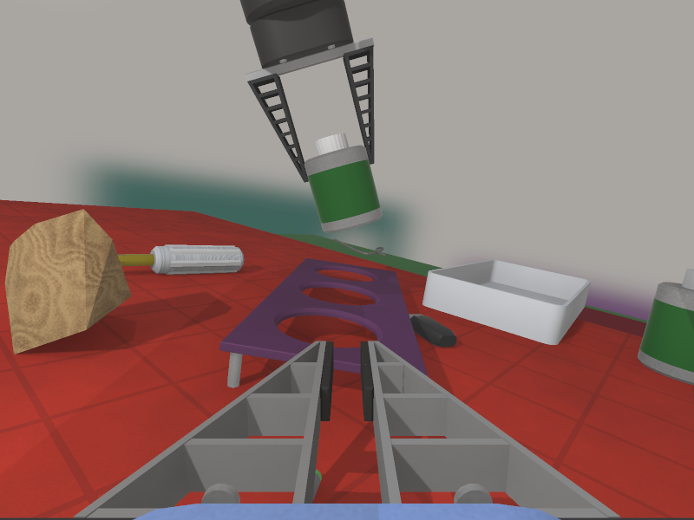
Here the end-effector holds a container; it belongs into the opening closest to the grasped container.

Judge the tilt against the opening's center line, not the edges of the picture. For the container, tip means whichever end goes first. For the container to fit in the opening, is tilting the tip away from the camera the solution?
No
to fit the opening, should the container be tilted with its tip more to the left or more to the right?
left
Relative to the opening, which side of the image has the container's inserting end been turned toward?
Right
